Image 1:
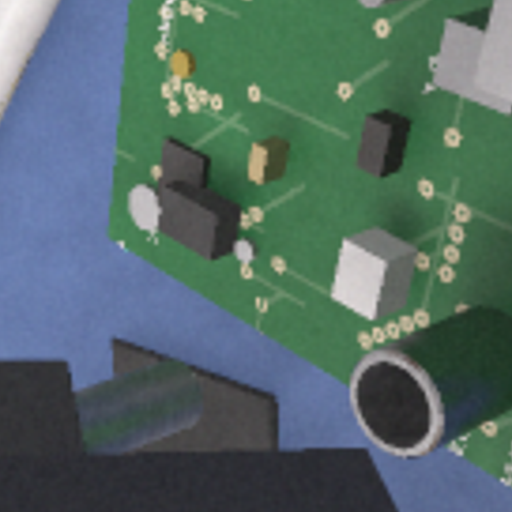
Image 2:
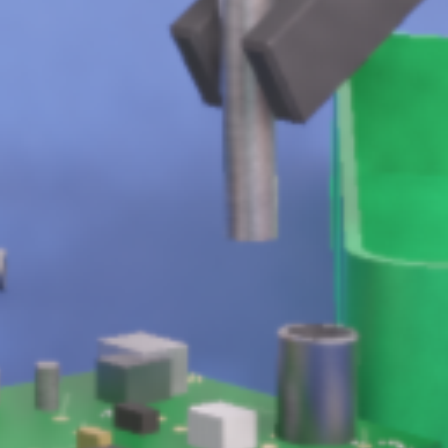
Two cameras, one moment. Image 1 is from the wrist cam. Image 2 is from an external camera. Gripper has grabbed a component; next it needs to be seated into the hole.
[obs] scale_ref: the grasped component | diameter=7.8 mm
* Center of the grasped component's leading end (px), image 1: (177, 393)
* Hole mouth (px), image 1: (392, 405)
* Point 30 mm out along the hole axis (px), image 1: (186, 506)
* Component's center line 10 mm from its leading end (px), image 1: (108, 418)
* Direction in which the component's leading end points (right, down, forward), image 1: [0.80, -0.26, 0.54]
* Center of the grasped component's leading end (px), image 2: (251, 237)
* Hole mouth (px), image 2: (318, 331)
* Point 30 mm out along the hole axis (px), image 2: (324, 137)
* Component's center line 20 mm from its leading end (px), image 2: (248, 101)
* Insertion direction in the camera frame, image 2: [-0.08, 0.95, 0.29]
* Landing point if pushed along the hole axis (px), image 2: (248, 346)
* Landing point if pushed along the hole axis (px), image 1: (284, 347)
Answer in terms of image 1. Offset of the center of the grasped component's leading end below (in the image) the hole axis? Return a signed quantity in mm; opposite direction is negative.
-11
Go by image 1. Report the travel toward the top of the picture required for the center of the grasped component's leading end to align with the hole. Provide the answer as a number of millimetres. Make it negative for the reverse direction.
-11
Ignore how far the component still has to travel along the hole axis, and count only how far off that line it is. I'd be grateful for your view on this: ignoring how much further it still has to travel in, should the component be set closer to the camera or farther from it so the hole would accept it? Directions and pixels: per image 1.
closer
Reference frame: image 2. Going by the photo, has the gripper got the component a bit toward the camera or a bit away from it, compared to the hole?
A bit toward the camera, 12 mm.
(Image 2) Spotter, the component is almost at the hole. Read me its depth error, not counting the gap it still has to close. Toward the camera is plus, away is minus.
+12 mm
